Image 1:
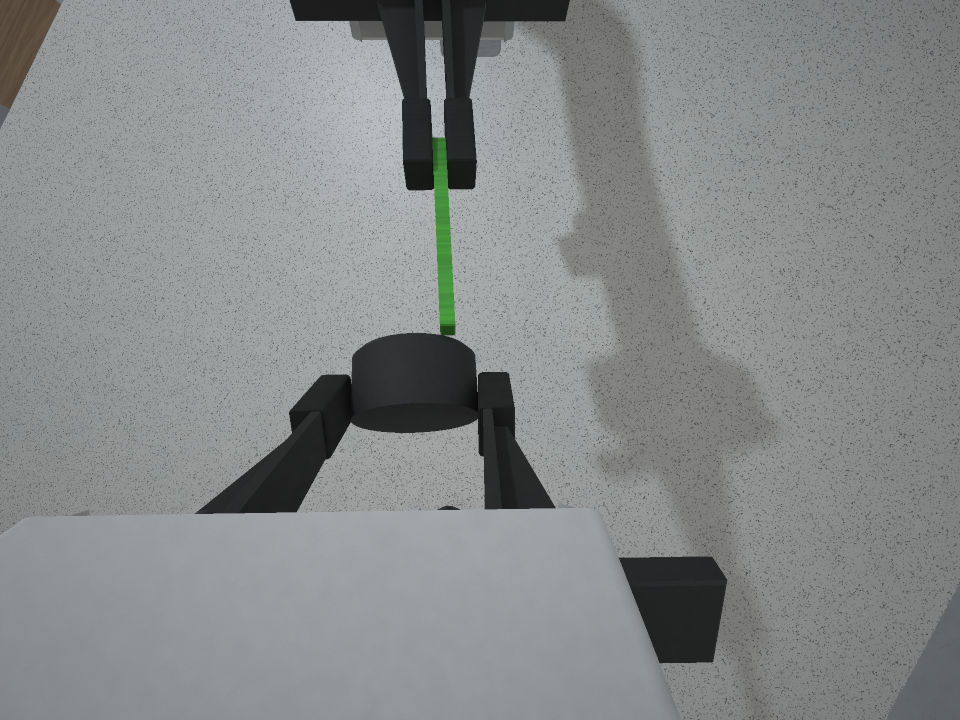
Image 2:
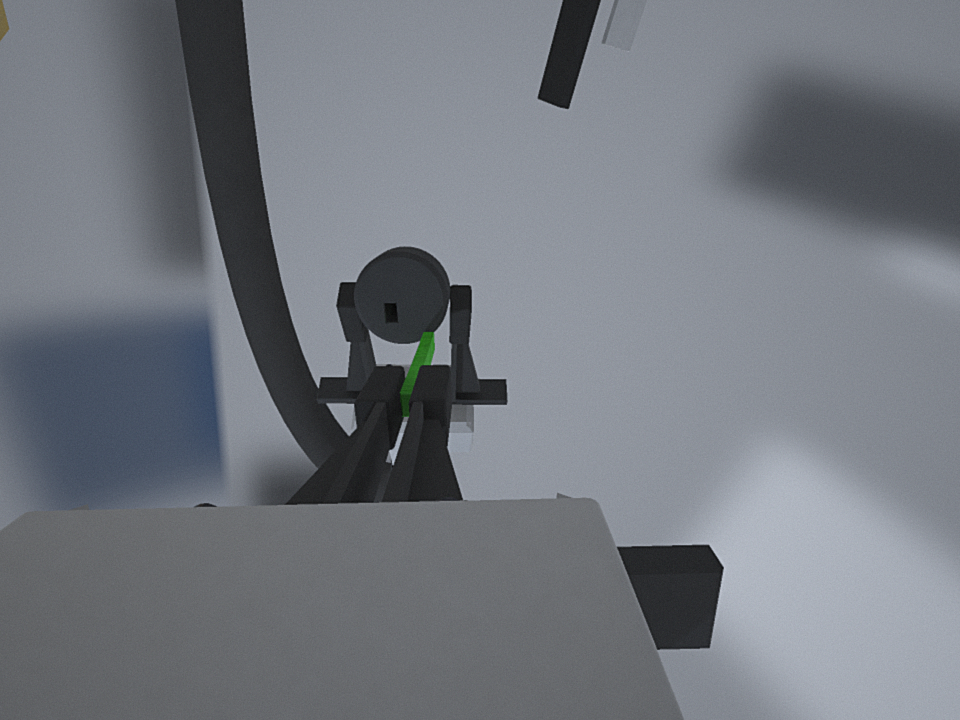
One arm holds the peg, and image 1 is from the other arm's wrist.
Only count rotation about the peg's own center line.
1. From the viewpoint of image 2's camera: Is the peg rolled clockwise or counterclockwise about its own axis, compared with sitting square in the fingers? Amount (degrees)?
0°
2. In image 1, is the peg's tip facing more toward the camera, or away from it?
Toward
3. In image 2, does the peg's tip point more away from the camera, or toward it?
Away
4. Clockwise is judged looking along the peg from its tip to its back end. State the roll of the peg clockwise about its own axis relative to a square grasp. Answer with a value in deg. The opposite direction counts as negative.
0
